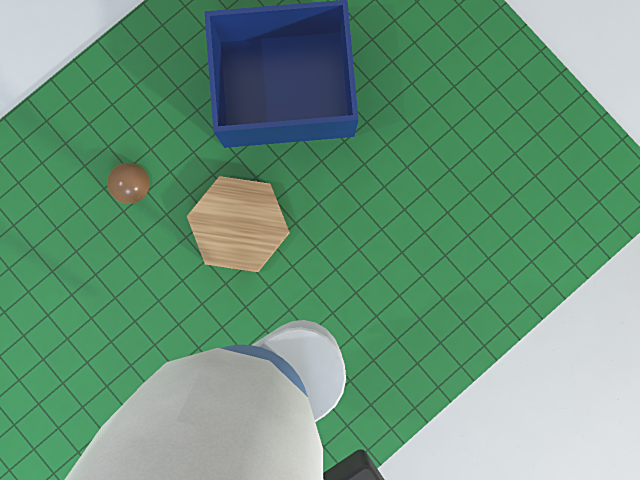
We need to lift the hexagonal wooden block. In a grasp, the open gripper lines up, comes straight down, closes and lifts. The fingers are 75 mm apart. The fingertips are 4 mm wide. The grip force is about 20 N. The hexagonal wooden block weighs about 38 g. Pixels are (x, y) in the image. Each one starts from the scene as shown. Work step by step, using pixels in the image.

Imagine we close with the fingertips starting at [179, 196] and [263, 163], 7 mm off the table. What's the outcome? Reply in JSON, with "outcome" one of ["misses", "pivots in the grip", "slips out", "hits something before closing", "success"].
Way in: clear.
The fingers overlap it by 7 mm from their tips.
They meet a corner or a slope.
That's too steep for friction to hold.
Answer: {"outcome": "slips out"}

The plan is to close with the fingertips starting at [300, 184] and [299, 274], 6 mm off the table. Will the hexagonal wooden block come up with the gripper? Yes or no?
Way in: clear.
Between the pads: nothing. They close 7 mm to the side of it.
Answer: No
